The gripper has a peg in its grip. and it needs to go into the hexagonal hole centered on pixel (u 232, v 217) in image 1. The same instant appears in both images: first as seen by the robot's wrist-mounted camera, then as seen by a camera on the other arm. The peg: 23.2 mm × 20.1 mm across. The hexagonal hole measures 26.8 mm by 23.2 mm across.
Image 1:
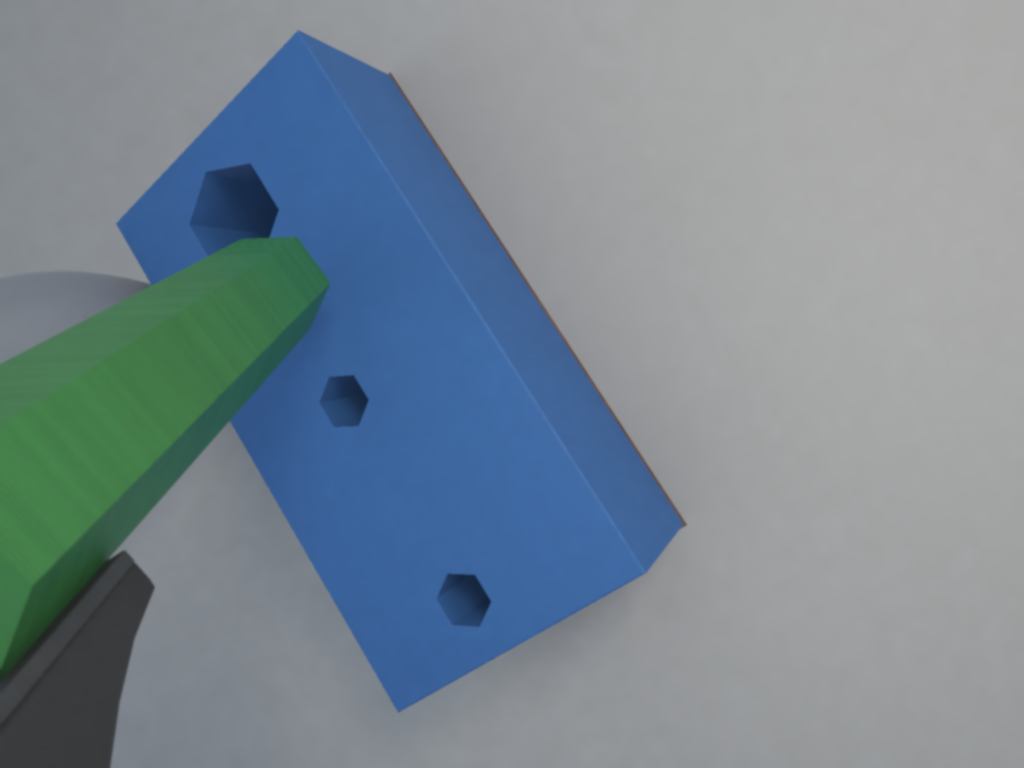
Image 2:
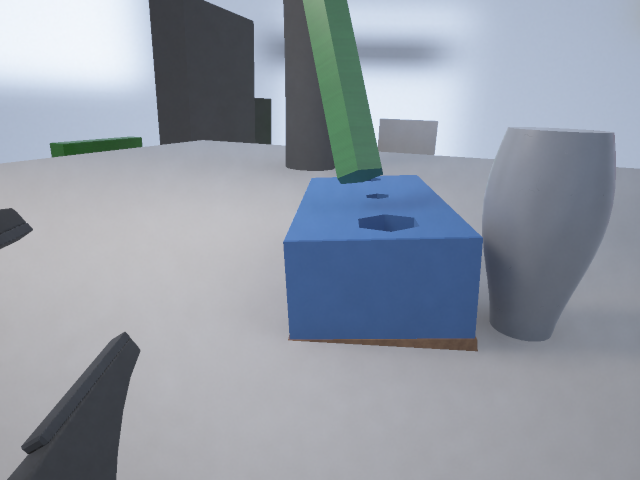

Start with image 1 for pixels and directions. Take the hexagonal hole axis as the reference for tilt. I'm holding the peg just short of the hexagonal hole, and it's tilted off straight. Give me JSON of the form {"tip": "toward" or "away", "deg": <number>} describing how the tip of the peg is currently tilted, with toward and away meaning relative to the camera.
{"tip": "away", "deg": 24}

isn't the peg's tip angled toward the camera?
no

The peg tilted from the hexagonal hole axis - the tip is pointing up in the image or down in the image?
up

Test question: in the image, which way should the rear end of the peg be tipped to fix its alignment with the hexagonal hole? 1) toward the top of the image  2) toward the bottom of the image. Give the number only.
1

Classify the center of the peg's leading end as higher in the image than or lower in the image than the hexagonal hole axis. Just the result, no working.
lower

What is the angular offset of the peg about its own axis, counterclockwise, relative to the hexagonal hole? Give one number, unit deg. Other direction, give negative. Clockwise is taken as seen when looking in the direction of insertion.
-5

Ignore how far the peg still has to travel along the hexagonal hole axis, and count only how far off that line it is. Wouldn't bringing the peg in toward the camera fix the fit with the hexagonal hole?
No
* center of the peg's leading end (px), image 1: [275, 285]
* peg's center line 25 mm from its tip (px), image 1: [238, 314]
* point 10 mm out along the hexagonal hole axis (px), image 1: [202, 212]
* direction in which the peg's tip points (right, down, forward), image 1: [0.00, -0.33, 0.94]
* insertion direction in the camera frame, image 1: [0.38, -0.09, 0.92]
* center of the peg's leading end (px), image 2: [360, 176]
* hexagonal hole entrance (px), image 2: [387, 222]
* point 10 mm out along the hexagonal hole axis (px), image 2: [387, 197]
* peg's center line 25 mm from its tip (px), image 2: [350, 124]
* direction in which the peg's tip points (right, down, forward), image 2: [0.18, 0.98, -0.13]
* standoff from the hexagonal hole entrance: 14.5 mm
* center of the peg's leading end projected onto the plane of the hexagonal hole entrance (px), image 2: [361, 207]
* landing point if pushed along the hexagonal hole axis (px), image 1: [317, 286]

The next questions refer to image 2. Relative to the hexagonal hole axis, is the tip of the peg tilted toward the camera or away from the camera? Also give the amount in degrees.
24° toward

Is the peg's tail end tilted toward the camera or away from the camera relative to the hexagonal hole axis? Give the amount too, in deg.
24° away

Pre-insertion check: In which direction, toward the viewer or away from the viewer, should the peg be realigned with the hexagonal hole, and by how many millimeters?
Toward the viewer, 26.2 mm

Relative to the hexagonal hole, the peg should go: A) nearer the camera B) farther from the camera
A
